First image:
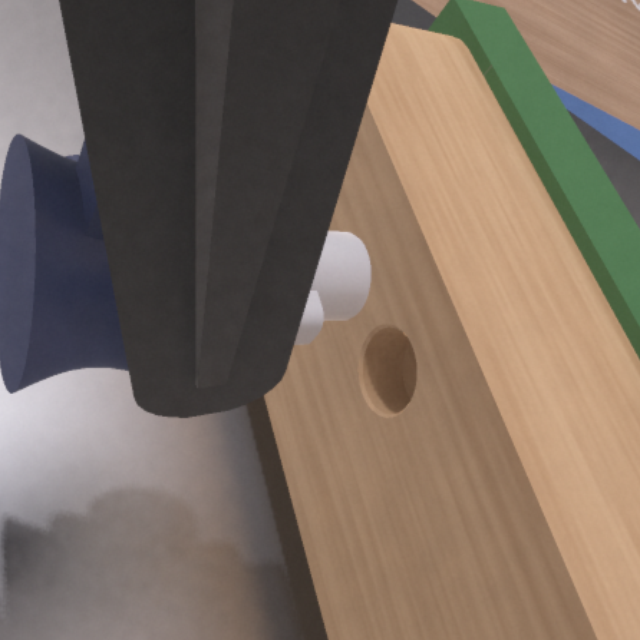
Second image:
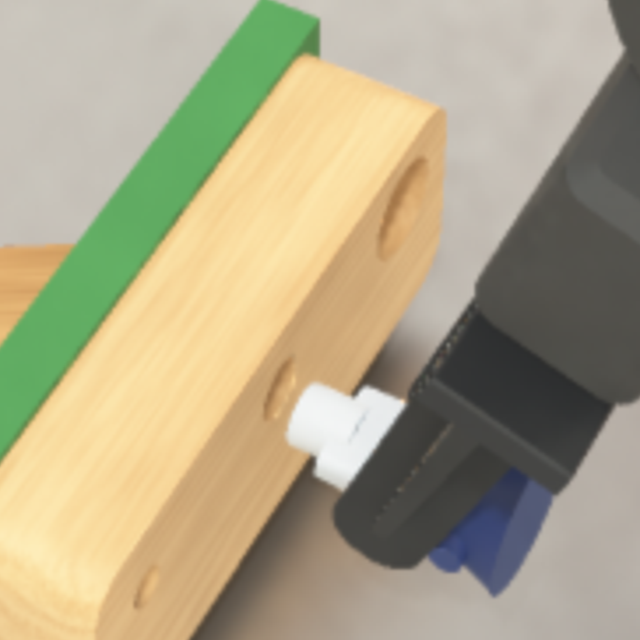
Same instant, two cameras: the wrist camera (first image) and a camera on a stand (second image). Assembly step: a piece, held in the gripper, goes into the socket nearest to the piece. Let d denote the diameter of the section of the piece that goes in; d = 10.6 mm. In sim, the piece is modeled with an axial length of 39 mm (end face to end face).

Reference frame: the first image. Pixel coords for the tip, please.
x=346, y=276

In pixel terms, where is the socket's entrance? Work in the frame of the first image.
x=386, y=370

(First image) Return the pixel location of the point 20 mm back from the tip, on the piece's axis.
x=190, y=271

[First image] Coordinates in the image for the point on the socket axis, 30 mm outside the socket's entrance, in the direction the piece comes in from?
x=164, y=369

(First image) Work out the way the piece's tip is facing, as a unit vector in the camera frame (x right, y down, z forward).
[0.93, 0.02, 0.36]

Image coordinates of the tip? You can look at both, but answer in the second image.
x=302, y=412

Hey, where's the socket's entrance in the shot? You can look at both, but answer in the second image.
x=280, y=389

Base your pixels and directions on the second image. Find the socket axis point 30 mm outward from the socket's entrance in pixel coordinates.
x=448, y=462

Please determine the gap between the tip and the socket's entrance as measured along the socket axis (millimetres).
8

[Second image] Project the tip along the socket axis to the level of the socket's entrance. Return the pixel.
x=256, y=392

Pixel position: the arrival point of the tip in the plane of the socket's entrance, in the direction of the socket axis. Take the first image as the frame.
x=402, y=280

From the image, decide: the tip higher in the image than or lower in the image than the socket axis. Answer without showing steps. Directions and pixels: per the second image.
lower

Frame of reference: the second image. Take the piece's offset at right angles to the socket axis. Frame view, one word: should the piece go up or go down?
up

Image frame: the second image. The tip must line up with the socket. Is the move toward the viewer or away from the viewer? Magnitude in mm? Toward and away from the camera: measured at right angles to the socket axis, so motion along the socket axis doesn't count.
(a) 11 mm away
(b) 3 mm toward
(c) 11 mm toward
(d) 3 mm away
a

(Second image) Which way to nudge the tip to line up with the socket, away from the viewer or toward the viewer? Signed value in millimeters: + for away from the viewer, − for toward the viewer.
11

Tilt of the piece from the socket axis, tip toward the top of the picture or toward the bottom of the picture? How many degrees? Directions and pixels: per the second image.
1° up

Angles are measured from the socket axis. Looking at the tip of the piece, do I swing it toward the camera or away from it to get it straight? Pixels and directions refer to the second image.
Away

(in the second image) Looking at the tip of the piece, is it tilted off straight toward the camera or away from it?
Toward

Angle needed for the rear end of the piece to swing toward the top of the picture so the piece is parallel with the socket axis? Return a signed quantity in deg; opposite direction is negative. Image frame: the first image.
1

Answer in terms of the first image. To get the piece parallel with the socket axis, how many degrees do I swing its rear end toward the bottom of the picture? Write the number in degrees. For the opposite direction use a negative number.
-1
